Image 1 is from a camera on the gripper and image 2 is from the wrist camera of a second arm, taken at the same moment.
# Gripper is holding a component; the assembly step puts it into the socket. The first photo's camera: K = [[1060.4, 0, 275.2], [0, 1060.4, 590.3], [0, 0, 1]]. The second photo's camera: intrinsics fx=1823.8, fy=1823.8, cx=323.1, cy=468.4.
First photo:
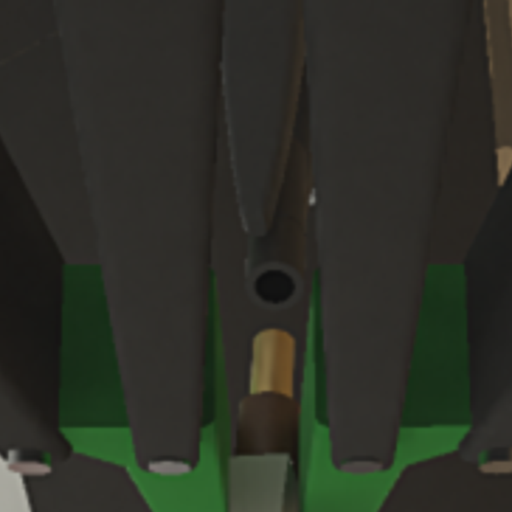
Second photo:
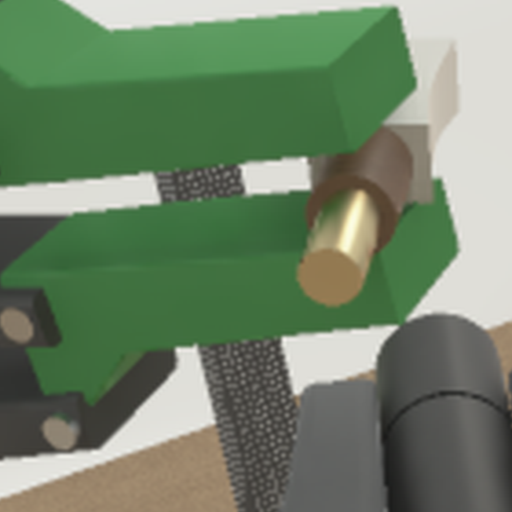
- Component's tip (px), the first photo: (274, 341)
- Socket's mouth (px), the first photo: (274, 286)
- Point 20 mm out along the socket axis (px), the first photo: (271, 362)
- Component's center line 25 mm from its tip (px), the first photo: (265, 477)
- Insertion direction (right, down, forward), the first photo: [0.02, -0.81, 0.59]
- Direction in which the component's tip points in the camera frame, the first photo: [0.05, -0.91, 0.41]
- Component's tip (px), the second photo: (329, 277)
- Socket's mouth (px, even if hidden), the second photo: (437, 369)
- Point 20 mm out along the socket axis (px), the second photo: (423, 272)
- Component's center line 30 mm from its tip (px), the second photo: (375, 146)
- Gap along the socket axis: 25.6 mm
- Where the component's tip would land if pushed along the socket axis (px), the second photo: (334, 401)
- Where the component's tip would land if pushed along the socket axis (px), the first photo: (277, 243)
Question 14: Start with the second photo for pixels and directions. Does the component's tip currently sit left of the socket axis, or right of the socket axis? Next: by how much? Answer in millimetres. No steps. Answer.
Left, 9.0 mm
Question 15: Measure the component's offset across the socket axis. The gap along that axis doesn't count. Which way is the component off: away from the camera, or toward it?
away
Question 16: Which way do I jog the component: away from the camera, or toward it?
toward
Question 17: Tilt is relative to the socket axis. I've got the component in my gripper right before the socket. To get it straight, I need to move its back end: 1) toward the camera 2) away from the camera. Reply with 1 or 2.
2
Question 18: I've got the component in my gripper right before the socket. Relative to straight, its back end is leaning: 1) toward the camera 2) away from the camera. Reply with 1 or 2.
1
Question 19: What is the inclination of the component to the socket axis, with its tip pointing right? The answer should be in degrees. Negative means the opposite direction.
-11
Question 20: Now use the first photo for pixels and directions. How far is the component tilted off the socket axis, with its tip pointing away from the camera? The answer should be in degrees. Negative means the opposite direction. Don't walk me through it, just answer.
-12
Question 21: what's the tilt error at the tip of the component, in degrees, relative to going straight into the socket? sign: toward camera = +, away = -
+12°
